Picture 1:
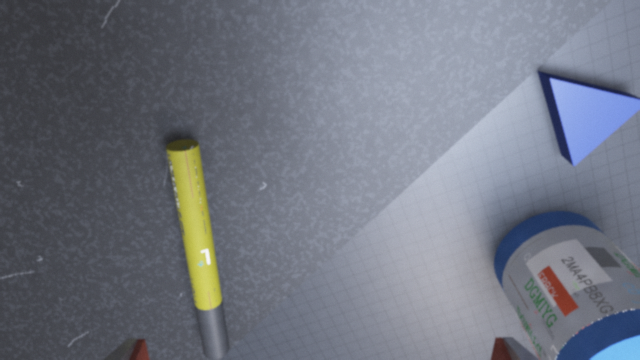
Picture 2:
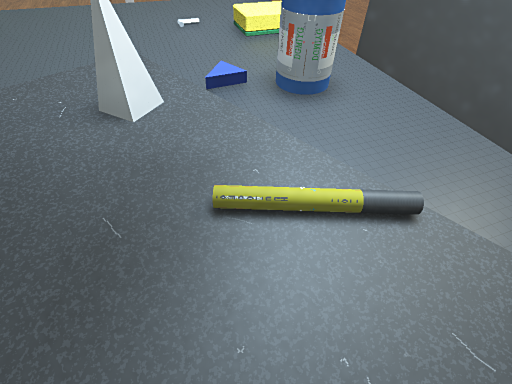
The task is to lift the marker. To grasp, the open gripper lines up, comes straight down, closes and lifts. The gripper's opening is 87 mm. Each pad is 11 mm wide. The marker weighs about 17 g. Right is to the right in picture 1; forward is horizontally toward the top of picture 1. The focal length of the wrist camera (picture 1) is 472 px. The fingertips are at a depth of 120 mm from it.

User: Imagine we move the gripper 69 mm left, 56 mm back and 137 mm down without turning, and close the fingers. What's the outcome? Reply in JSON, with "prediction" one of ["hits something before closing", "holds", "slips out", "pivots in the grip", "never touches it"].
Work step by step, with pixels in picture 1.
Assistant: Open fingertips: (121, 236) and (274, 235)
Their height above the table: 2 mm
Way in: clear.
The fingers overlap it by 14 mm from their tips.
Width at the pads: 15 mm
Once gripped, the pads press on it head-on.
Weight: about 17 g
Center of mass: (201, 259), 12 mm horizontally from the middle of where it's gripped
The pads can hold that.
Answer: {"prediction": "holds"}
